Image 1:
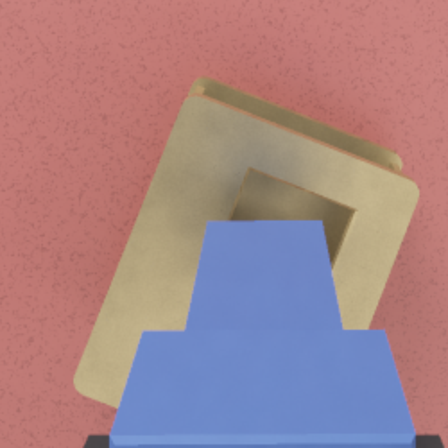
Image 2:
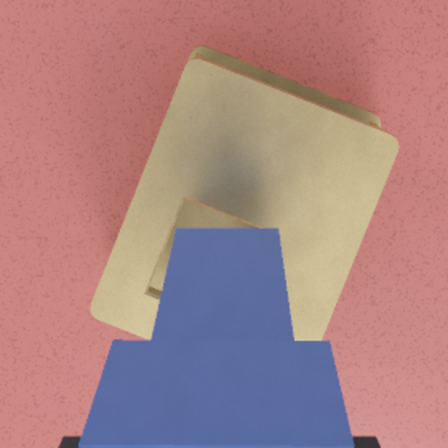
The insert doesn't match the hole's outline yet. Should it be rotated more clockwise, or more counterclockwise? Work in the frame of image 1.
It should be rotated more clockwise.
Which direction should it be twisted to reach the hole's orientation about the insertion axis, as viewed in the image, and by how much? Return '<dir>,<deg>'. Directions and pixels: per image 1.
clockwise,22
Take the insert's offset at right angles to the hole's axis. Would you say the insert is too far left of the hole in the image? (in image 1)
Yes
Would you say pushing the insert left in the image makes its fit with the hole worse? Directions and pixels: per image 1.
Yes
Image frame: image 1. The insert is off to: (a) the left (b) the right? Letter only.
a
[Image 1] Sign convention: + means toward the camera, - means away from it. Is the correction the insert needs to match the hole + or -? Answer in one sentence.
The correction is +.
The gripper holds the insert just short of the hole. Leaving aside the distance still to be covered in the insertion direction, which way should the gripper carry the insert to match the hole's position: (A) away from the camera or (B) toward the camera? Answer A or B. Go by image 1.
B
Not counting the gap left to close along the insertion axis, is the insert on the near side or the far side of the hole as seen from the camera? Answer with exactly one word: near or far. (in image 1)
far
